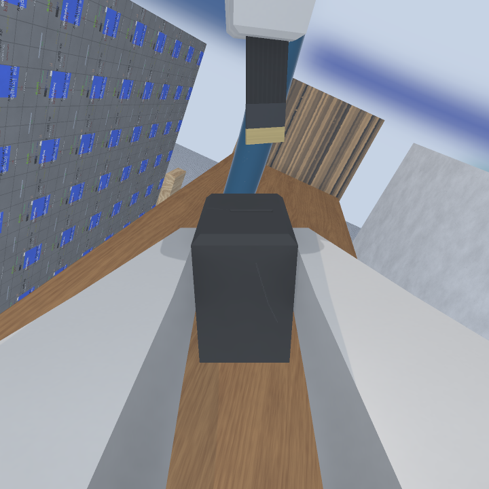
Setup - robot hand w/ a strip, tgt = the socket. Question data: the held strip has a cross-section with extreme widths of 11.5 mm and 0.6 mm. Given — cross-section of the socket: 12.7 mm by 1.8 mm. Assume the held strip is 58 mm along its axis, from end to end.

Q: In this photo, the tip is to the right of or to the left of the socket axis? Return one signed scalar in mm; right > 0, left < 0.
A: 3.6

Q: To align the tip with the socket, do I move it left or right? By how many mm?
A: 3.6 mm left

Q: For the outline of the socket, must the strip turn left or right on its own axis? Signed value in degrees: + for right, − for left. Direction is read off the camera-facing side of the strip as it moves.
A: -24.9

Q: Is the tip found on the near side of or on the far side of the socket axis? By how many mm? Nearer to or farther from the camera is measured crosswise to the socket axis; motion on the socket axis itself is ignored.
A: 3.1 mm to the near side
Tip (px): (265, 143)
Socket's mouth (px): (251, 210)
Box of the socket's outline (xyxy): [230, 209, 272, 211]
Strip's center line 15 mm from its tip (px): (266, 82)
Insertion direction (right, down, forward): [0.00, 0.90, 0.43]
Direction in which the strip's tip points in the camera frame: [0.00, 0.90, 0.43]
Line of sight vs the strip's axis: 81.0°
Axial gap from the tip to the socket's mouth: 20.7 mm
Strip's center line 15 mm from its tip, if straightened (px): (266, 82)
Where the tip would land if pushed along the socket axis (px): (263, 214)
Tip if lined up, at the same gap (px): (252, 141)
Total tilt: 0.3°
